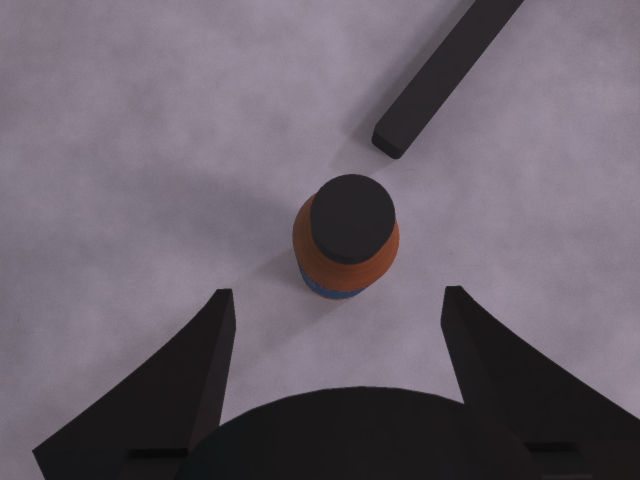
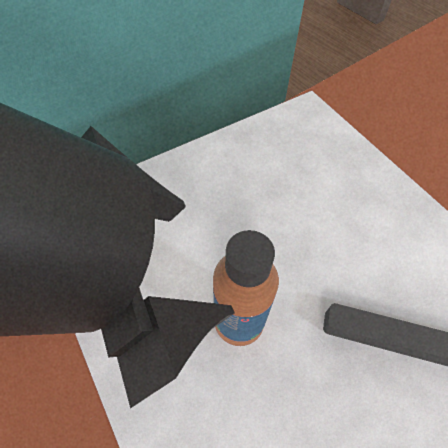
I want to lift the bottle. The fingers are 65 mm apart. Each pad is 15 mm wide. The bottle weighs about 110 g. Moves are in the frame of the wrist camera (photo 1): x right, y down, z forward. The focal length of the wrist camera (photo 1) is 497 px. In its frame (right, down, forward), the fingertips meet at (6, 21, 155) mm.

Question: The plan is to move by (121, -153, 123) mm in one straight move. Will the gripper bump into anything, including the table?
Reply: Yes.
